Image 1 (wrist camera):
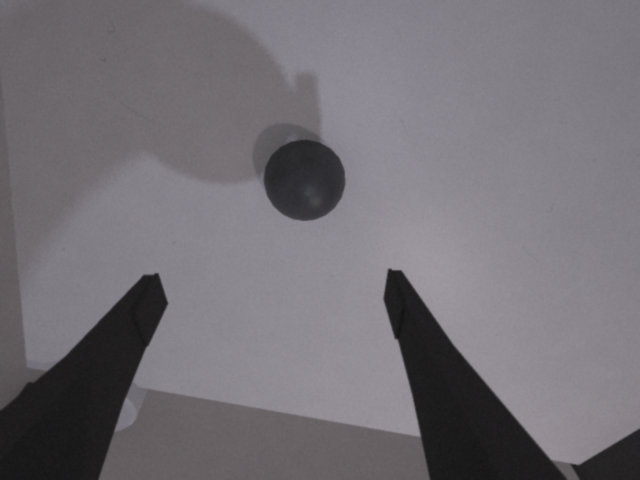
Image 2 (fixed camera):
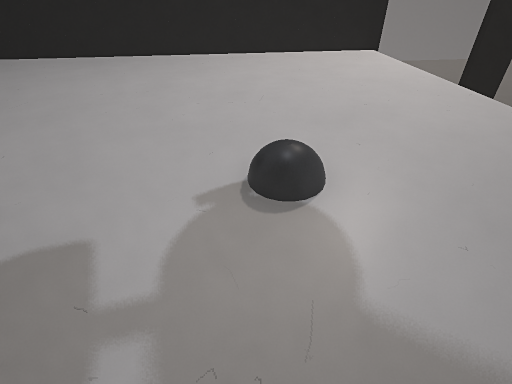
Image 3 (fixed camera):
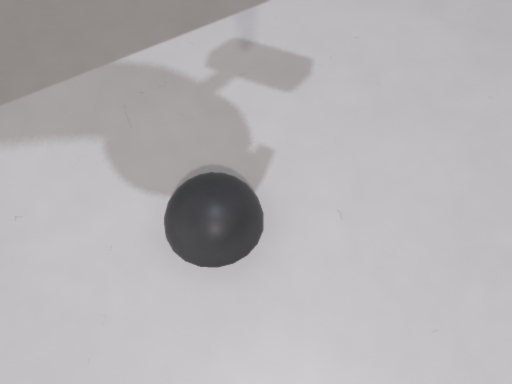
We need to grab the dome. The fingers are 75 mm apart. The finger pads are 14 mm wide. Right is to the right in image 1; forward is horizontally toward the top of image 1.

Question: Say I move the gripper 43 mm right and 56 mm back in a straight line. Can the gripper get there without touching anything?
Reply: Yes.
